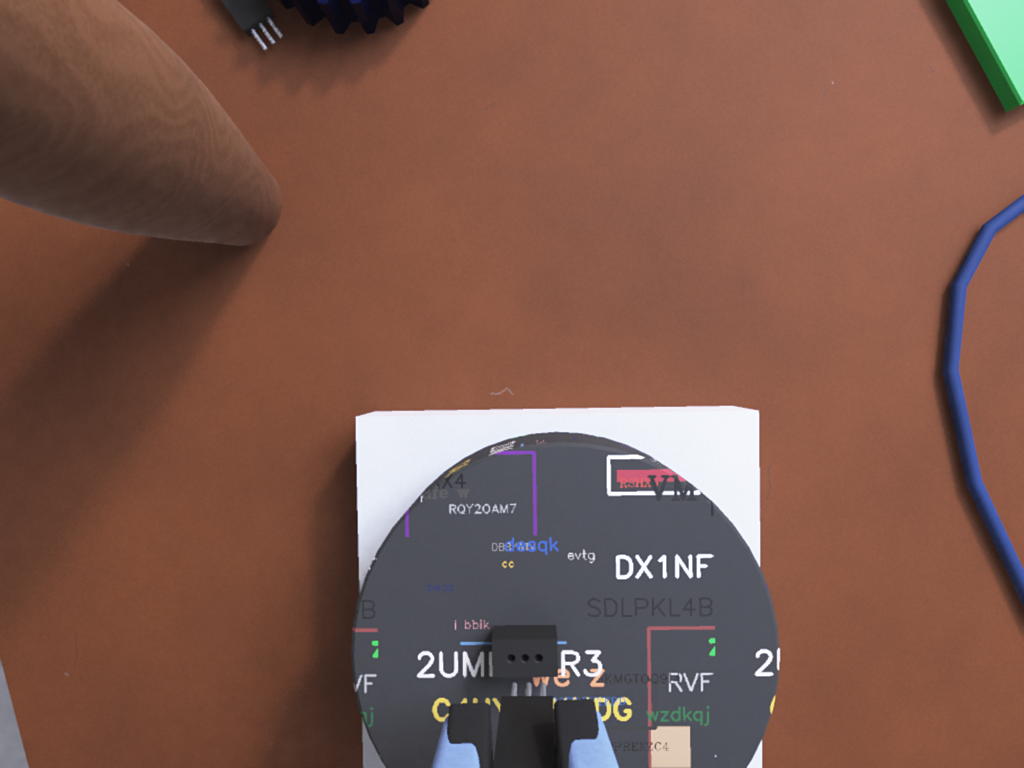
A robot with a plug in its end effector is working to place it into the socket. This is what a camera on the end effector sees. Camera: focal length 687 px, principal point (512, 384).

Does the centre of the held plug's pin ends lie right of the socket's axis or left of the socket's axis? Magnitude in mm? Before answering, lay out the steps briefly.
Tip at (528, 685), socket at (524, 658)
Gap along the axis ≈ 6.7 mm
Pushed straight in, it lands at (528, 668)
Its miss has a component of 4.0 px right
Scale that way ≈ 5.4 px/mm
Offset = 4.0 / 5.4 = 0.7 mm
Final answer: right, 0.7 mm

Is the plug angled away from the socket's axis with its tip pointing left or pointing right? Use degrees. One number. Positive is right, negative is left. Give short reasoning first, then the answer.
Tip at (528, 685)
20 mm back along its center line: (525, 759)
If it were straight, that would be at (528, 747)
The difference has a component of 3.4 px left
At about 6.83 px/mm, that's 3.4 / 6.83 = 0.5 mm
Its back end leans asin(0.5 / 20) = 1° that way, so its tip points right
Final answer: 1

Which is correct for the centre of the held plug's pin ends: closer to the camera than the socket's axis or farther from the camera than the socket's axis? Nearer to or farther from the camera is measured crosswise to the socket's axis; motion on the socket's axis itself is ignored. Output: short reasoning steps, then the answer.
Tip at (528, 685), socket at (524, 658)
Gap along the axis ≈ 6.7 mm
Pushed straight in, it lands at (528, 668)
Its miss has a component of 10.1 px farther from the camera
Scale that way ≈ 5.35 px/mm
Offset = 10.1 / 5.35 = 1.9 mm
Final answer: farther

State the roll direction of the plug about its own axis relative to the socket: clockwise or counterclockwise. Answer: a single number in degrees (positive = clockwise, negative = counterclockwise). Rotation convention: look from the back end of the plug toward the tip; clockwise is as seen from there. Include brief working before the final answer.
Across its tip, its midline runs from (511, 685) to (545, 684)
Matched to the socket, that would run from (511, 684) to (545, 685)
So it's rolled about 1° counterclockwise
Final answer: -1

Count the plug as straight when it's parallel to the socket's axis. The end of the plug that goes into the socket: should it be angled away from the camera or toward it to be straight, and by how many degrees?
Away from the camera, 5°

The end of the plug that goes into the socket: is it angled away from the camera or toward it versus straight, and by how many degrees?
Toward the camera, 5°
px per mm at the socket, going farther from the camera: 5.4
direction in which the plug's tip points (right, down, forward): [0.05, -0.11, 0.99]
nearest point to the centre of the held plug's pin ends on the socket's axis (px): (524, 674)
